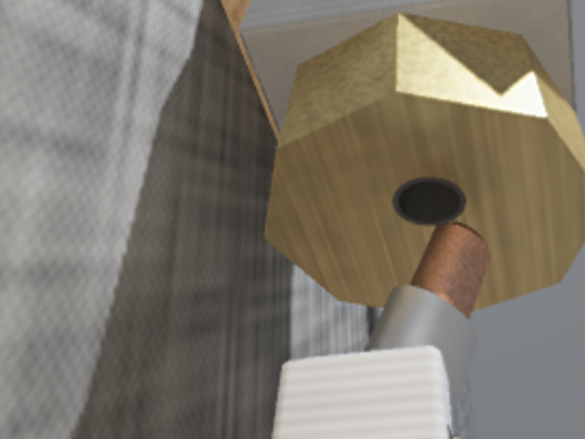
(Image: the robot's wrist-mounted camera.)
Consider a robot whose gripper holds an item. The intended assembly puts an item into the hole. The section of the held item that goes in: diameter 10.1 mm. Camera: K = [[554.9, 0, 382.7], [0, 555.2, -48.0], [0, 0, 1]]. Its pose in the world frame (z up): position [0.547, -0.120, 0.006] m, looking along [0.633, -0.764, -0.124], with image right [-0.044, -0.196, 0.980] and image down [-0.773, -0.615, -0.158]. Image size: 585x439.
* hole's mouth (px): x=429, y=202
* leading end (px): x=464, y=236
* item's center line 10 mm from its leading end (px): x=442, y=292
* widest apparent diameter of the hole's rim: 62 px
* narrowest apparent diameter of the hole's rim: 41 px
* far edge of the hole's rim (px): x=431, y=222
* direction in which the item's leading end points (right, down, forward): [0.45, -0.50, 0.74]
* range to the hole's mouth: 10.6 cm
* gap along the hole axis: 4 mm
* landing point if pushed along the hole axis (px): x=462, y=216
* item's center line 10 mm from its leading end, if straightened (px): x=470, y=296

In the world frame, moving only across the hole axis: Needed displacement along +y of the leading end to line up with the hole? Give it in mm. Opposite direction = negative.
4

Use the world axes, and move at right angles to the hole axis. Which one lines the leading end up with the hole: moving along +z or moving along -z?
-z

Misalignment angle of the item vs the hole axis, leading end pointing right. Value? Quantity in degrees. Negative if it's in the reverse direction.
25

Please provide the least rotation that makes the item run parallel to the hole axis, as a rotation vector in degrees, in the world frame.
[10, 24, 0]

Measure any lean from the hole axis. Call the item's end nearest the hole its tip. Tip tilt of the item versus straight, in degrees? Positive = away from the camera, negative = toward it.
-3°

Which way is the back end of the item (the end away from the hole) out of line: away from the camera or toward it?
Away from the camera

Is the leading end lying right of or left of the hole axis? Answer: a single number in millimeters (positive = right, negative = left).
6

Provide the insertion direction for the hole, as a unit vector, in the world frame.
[0.92, -0.38, 0.00]

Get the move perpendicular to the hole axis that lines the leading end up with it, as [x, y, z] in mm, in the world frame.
[1.7, 4.2, -5.2]

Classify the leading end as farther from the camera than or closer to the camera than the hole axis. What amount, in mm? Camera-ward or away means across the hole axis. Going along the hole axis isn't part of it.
4 mm farther

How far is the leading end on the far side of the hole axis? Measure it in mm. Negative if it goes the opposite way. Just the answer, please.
4
